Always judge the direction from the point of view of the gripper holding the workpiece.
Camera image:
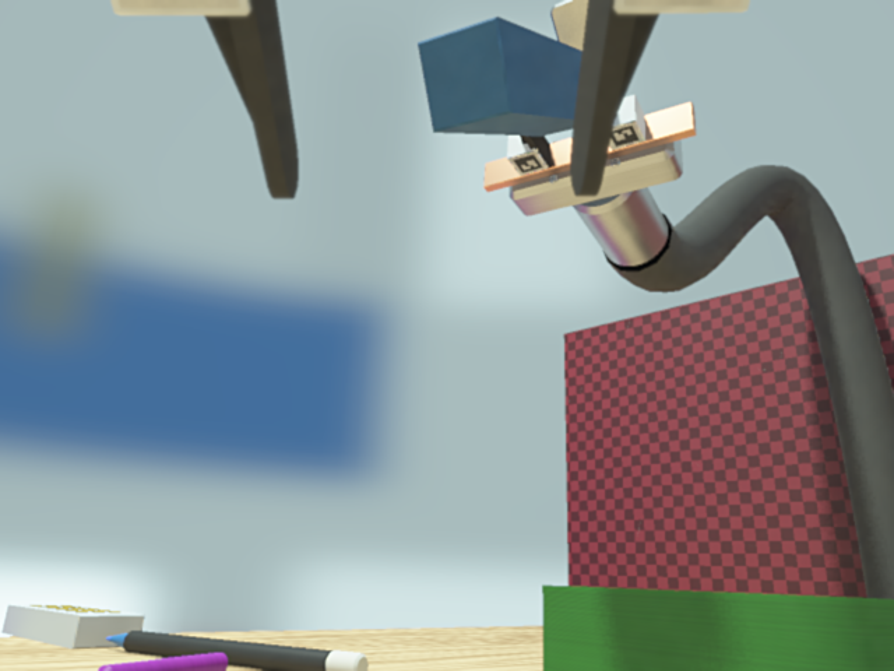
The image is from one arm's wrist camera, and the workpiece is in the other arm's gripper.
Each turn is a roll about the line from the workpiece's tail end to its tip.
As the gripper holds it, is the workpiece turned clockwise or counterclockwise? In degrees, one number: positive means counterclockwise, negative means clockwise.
4
